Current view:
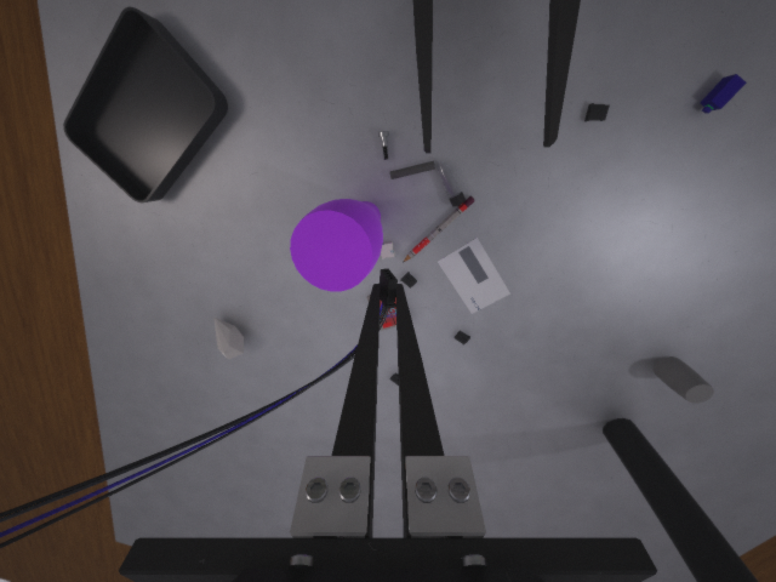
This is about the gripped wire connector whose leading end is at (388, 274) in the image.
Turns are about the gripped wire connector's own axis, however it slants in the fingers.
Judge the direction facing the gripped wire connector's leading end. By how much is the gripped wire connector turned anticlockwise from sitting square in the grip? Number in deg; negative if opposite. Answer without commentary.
21
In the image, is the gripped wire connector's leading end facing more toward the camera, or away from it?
Toward
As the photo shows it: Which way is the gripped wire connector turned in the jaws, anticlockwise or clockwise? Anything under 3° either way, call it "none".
Anticlockwise
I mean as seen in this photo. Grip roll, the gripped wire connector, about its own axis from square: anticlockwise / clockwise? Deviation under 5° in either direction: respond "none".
Anticlockwise
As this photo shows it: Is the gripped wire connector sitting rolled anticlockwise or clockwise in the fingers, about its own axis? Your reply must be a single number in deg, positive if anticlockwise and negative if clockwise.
21
